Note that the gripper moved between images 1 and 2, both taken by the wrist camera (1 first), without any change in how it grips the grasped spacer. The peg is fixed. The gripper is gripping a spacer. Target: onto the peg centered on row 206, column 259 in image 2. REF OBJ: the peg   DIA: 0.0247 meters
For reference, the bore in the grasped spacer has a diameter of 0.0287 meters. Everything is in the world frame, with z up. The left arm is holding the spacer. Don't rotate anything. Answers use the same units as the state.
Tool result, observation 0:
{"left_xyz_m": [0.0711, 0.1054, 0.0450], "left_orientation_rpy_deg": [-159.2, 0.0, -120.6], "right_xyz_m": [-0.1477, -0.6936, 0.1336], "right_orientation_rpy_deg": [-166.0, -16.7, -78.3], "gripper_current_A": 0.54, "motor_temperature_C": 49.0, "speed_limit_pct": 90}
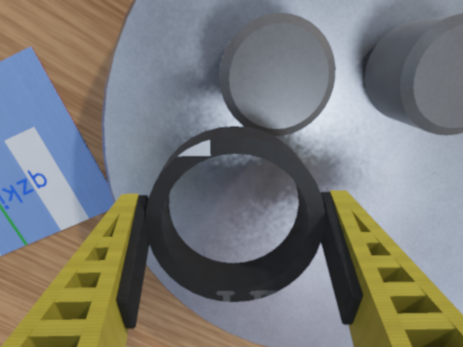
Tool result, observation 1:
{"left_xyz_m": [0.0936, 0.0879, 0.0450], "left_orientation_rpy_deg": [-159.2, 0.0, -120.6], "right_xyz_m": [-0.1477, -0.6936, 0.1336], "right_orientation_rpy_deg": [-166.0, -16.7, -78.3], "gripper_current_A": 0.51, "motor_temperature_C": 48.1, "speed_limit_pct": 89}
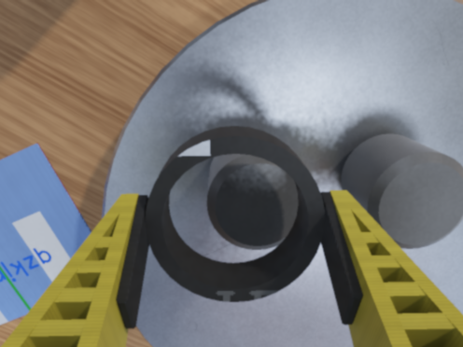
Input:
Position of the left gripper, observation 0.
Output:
[0.0711, 0.1054, 0.0450]
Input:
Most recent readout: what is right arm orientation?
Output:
[-166.0, -16.7, -78.3]
